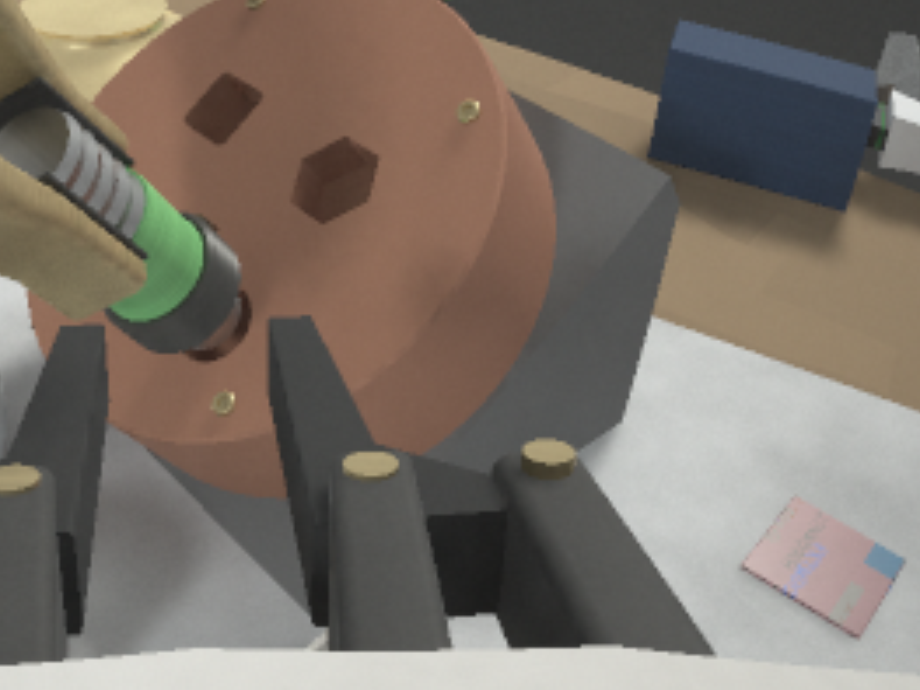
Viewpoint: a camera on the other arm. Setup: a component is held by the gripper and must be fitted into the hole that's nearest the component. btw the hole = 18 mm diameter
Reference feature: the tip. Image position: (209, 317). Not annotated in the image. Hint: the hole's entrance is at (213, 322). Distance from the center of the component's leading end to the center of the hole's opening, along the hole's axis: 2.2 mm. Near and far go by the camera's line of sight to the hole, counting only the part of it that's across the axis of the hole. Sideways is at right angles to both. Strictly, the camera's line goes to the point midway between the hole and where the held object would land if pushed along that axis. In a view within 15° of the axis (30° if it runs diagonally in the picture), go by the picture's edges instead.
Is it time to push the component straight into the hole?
Yes. It's lined up and straight, so slide it straight in.

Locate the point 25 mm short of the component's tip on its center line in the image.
(147, 263)

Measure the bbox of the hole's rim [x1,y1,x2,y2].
[177, 284, 250, 361]

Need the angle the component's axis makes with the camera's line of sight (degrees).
40

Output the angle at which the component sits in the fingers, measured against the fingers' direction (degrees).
2

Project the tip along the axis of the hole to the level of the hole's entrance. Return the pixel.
(214, 321)
